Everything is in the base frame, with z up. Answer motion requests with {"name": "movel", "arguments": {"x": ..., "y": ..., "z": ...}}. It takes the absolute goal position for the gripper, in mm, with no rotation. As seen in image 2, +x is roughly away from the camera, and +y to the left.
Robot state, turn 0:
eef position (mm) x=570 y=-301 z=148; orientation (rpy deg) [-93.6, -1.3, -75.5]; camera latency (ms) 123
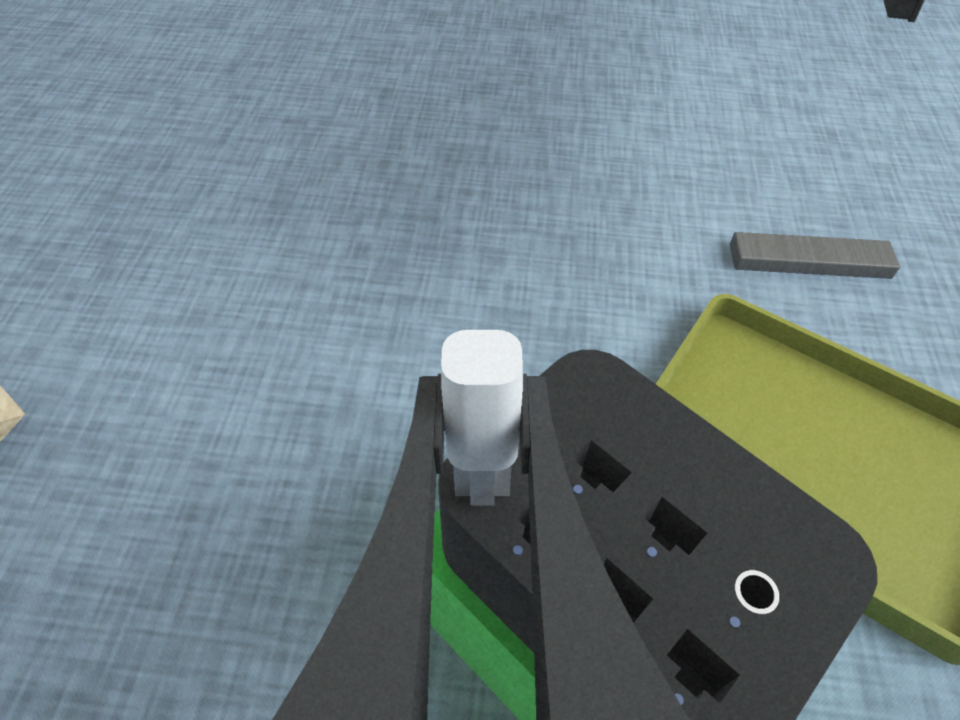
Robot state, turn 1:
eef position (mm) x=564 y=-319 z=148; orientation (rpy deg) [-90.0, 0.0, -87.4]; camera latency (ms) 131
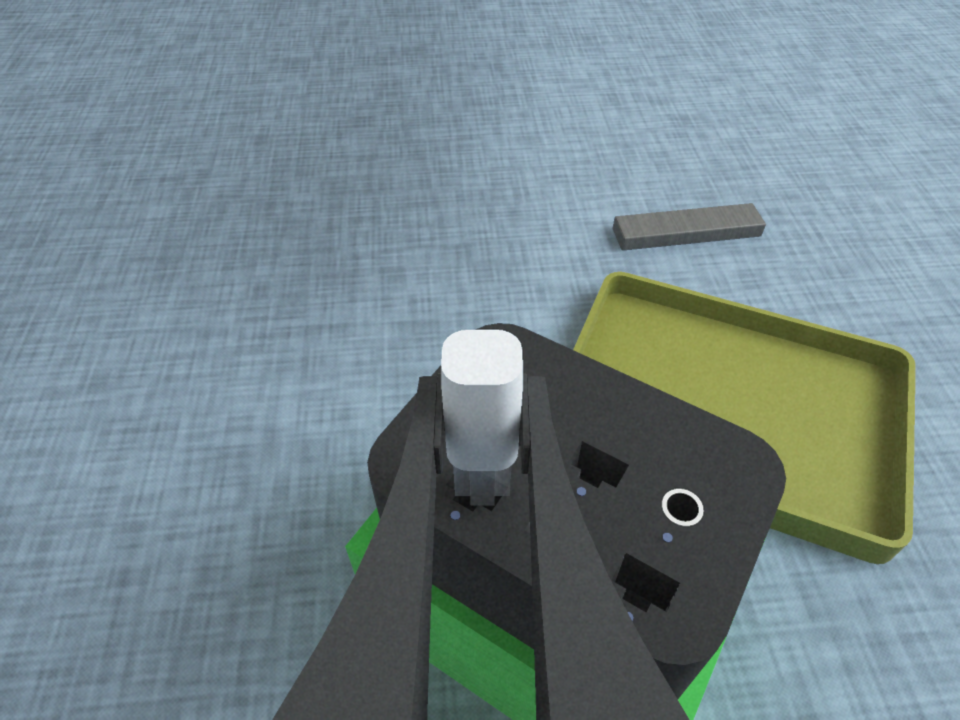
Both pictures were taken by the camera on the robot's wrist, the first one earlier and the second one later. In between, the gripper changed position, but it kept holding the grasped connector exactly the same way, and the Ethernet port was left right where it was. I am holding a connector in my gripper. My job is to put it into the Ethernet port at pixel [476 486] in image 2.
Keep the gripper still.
{"name": "movel", "arguments": {"x": 564, "y": -319, "z": 148}}
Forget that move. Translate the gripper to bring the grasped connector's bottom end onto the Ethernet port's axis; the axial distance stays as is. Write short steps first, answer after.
Now at x=564 y=-319 z=148
Move by x=1 y=1 z=0
x: 564 + 1 = 565
y: -319 + 1 = -318
z: 148 + 0 = 148
Answer: {"name": "movel", "arguments": {"x": 565, "y": -318, "z": 148}}
